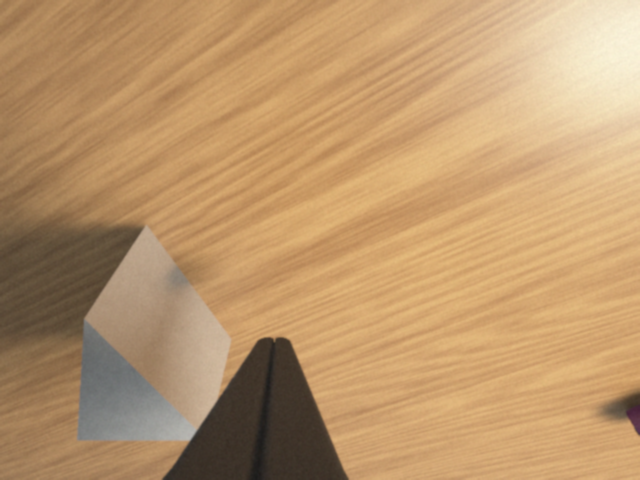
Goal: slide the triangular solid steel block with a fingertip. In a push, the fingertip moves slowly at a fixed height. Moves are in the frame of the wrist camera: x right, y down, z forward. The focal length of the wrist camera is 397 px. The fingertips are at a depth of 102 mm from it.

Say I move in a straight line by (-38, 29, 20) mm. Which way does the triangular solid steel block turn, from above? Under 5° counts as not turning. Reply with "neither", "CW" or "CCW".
CW

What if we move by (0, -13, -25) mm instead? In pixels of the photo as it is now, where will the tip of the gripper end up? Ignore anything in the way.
(259, 308)

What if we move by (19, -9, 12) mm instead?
(345, 299)

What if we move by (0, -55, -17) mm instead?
(265, 106)
